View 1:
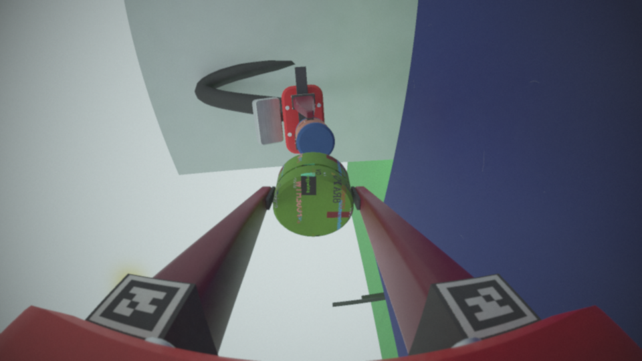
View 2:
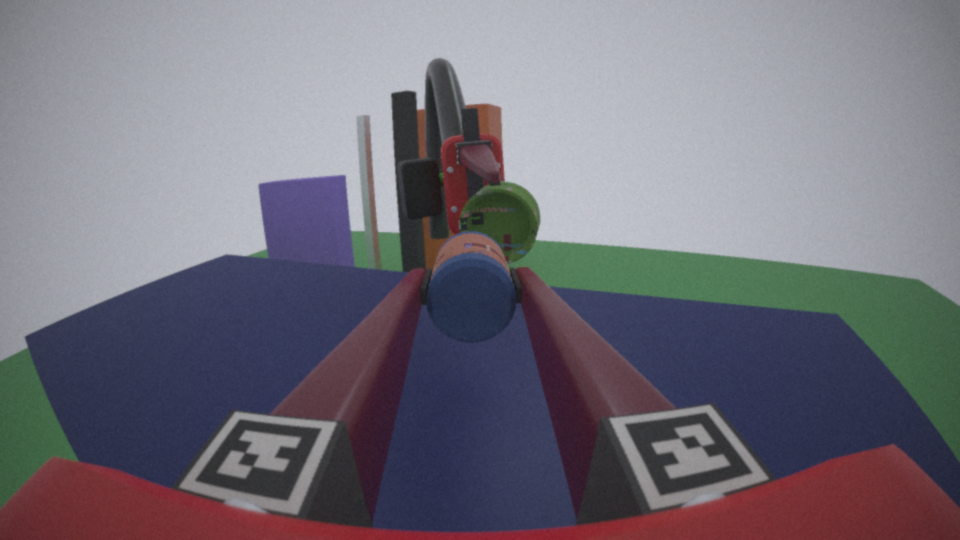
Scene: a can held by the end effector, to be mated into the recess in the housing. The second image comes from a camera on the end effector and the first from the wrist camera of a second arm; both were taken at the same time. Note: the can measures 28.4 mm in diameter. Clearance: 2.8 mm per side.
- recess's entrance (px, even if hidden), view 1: (313, 183)
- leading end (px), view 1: (316, 142)
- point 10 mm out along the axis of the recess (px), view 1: (313, 174)
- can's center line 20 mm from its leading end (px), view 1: (313, 137)
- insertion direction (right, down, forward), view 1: [0.00, 0.58, -0.82]
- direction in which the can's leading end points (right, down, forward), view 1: [0.08, 0.35, -0.93]
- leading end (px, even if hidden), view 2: (470, 263)
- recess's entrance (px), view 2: (497, 227)
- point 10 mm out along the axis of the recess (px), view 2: (494, 233)
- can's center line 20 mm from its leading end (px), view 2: (471, 278)
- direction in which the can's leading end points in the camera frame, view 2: [0.00, -0.30, 0.95]
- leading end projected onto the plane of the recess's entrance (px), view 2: (491, 231)
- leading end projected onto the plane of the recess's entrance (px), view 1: (316, 179)

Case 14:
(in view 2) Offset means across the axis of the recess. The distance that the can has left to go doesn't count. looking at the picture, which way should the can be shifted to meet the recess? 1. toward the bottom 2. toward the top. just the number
2

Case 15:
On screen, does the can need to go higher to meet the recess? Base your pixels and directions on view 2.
Yes

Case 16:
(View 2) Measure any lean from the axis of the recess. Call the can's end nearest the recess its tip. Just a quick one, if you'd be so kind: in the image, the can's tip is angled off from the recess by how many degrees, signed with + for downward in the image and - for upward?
+5.9°

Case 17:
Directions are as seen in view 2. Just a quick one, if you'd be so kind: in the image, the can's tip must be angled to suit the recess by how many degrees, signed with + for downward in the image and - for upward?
-5.9°

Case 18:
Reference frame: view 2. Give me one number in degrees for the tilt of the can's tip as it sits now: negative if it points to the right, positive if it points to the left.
+13.9°

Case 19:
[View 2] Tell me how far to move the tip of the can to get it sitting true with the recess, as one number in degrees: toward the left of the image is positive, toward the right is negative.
-13.9°

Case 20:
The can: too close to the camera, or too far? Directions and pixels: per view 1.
Too close
